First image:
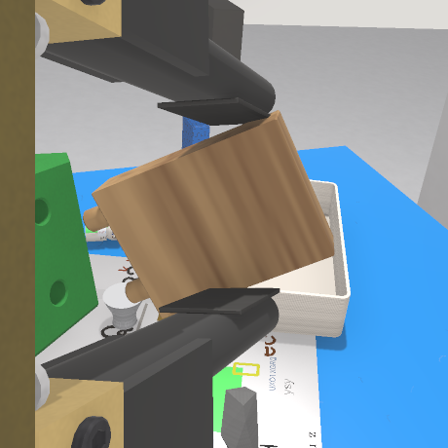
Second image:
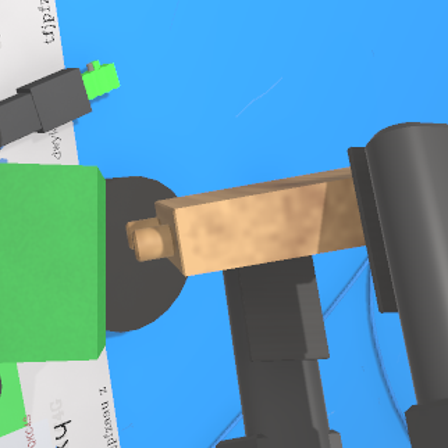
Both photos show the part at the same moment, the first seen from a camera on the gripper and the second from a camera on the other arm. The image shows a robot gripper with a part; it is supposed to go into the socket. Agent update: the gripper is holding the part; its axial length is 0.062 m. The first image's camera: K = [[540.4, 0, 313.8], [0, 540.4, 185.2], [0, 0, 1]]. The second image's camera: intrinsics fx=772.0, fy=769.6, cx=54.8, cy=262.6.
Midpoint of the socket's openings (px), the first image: (50, 253)
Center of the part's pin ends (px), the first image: (110, 258)
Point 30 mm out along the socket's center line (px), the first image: (146, 253)
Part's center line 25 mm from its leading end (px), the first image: (187, 228)
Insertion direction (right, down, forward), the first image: [-0.98, 0.03, 0.22]
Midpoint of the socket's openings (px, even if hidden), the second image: (72, 268)
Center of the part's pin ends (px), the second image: (130, 241)
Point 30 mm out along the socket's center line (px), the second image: (204, 268)
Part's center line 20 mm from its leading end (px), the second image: (221, 225)
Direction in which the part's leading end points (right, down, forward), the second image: [-0.98, 0.17, 0.06]
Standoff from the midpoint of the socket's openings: 14.3 mm
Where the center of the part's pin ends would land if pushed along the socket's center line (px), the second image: (67, 240)
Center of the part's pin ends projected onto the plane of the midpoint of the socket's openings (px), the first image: (66, 258)
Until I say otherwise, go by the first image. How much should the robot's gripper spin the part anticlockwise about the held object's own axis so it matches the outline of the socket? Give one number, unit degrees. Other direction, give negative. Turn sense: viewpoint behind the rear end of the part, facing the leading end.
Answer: -5.2
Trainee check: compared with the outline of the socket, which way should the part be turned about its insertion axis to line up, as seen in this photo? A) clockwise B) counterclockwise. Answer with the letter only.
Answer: A
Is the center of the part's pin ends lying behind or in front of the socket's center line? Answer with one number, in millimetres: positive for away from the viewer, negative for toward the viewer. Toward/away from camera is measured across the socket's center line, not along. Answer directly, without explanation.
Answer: +7.1
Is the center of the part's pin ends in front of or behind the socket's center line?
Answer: Behind
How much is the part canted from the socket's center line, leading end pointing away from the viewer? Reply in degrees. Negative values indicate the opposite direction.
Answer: -2.6
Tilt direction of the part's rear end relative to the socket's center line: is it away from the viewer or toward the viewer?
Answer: Away
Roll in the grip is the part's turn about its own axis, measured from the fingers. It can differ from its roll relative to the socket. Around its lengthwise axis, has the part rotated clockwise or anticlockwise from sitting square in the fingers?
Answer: Anticlockwise
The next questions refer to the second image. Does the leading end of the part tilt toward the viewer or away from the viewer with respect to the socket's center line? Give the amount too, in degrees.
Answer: 17.5 degrees away
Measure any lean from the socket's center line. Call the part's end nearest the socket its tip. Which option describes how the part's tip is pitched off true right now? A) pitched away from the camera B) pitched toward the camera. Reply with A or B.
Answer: A
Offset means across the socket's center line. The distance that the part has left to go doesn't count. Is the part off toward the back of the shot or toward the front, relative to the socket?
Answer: Toward the back
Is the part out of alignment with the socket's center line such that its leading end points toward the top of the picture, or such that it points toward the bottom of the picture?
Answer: Down
